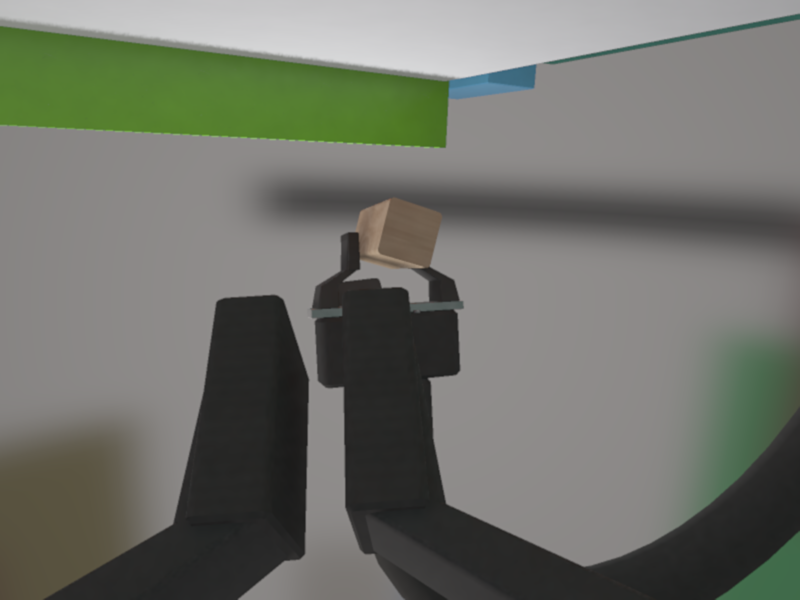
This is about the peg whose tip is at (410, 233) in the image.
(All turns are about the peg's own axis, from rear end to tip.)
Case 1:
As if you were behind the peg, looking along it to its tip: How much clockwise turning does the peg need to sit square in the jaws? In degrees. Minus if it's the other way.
17
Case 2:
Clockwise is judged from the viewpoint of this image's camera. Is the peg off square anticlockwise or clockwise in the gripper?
clockwise
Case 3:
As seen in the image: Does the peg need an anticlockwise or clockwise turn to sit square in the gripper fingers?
anticlockwise
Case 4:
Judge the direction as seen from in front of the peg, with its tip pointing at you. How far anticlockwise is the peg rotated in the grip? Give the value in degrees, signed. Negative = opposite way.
-17
